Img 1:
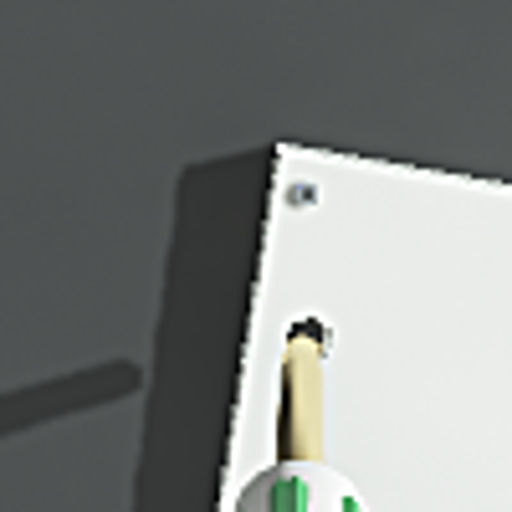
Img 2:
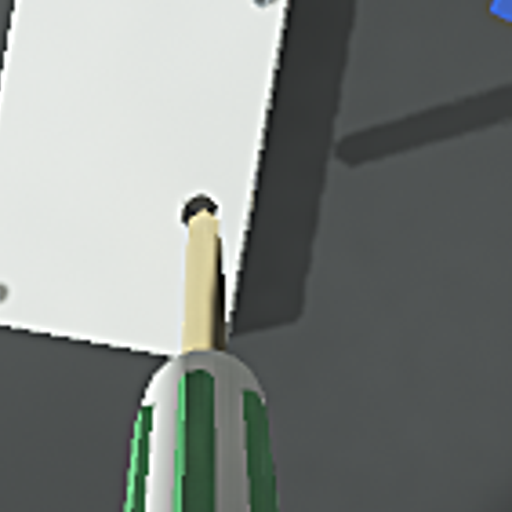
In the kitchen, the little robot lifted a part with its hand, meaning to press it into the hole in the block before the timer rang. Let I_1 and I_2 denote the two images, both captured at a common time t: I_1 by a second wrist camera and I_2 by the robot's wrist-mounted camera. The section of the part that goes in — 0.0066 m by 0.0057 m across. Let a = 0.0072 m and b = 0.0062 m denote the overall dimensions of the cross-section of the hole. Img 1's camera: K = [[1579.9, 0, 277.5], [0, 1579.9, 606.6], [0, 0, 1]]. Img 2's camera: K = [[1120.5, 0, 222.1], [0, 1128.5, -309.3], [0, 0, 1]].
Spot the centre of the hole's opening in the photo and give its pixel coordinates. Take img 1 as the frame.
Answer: (306, 340)
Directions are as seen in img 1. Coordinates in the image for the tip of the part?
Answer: (302, 354)
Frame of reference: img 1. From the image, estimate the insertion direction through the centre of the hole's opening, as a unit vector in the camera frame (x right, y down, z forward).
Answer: [0.01, -0.37, 0.93]
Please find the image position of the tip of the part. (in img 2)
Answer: (204, 227)
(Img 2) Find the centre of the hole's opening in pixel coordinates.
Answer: (201, 213)
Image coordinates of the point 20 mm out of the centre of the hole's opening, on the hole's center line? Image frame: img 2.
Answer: (199, 265)
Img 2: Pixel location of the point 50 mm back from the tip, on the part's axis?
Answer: (204, 361)
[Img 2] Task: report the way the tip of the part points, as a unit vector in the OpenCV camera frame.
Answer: [-0.02, 0.10, 0.99]
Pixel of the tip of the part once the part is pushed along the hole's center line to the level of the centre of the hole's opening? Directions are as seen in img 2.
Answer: (204, 210)
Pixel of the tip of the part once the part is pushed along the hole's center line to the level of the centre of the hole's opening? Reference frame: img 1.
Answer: (301, 344)
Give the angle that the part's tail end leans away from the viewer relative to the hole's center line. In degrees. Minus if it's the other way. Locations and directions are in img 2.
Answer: -5
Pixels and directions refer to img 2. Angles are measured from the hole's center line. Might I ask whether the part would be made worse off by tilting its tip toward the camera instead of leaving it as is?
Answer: No
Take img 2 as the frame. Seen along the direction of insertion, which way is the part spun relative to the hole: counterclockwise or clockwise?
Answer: It's spun counterclockwise.
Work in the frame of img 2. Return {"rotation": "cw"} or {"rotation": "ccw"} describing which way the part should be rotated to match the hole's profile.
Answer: {"rotation": "cw"}
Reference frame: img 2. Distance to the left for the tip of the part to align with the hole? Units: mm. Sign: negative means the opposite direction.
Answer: +1
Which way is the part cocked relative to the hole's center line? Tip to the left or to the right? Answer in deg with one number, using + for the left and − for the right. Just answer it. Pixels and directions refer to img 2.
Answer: +1
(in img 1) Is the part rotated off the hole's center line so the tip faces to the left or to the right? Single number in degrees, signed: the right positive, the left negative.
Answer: +1
